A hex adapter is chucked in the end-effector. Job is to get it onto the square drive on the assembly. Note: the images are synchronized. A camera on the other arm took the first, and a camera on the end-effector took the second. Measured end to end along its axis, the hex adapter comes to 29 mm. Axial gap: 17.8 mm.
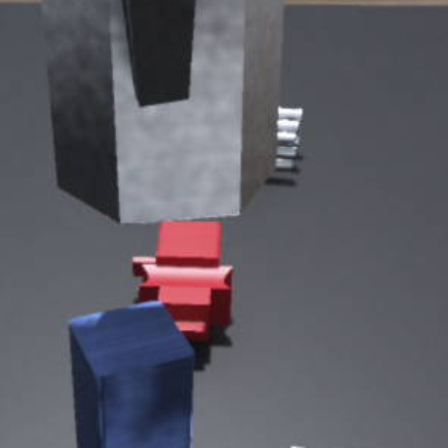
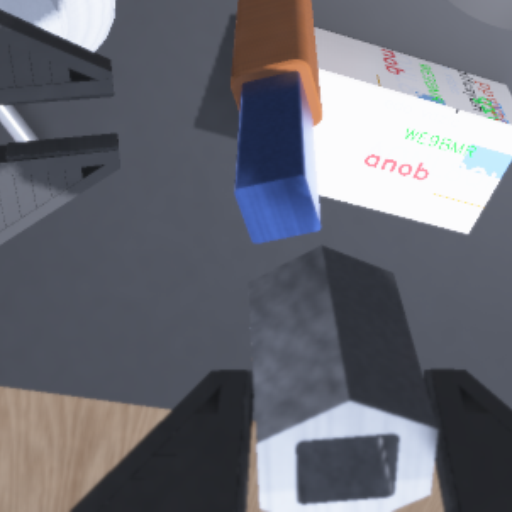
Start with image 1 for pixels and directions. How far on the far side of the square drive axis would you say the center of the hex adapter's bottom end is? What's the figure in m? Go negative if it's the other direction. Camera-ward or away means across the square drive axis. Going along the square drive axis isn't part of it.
0.007
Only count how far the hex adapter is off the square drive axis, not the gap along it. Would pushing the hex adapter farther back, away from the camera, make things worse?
Yes
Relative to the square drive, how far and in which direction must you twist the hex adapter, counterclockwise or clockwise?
Twist it 14° counterclockwise.
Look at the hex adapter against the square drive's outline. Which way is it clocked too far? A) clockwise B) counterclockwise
A
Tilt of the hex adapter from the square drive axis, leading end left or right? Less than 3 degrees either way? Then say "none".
none
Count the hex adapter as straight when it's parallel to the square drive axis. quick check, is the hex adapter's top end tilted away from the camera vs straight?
yes
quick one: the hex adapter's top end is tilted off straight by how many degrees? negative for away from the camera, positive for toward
-4°
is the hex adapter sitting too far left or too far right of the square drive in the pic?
too far right
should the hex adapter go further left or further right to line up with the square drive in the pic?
further left
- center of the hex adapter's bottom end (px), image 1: (166, 179)
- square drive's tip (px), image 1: (129, 336)
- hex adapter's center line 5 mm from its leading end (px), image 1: (166, 139)
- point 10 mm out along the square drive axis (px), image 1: (128, 268)
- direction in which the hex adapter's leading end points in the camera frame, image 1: [0.07, 0.83, 0.56]
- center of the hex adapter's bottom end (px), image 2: (320, 307)
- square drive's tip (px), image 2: (278, 210)
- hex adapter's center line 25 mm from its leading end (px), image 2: (342, 444)
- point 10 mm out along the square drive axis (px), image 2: (278, 249)
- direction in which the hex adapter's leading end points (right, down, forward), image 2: [-0.08, -0.50, 0.86]
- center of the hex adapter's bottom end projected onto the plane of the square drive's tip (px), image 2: (315, 233)
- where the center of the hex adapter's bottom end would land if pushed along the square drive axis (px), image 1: (165, 304)
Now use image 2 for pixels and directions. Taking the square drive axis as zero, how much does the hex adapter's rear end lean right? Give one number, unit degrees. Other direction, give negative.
4
